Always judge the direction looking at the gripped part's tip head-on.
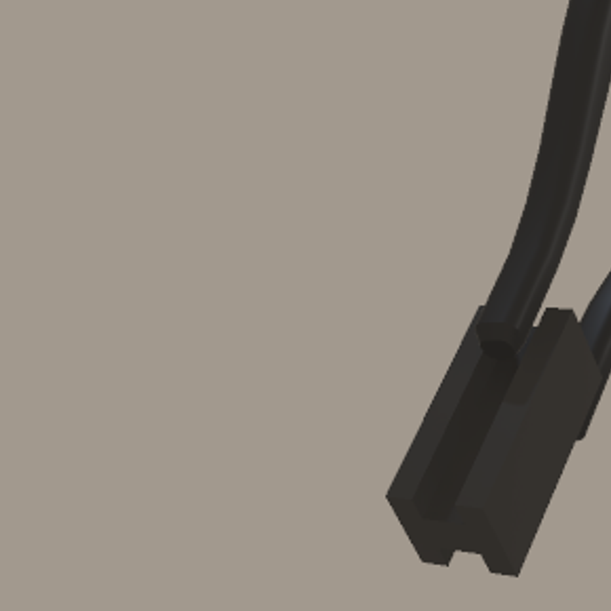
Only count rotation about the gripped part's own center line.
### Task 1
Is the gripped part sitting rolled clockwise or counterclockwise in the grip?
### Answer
Clockwise

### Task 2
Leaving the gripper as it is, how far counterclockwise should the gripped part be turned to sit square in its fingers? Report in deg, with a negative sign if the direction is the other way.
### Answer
7.0
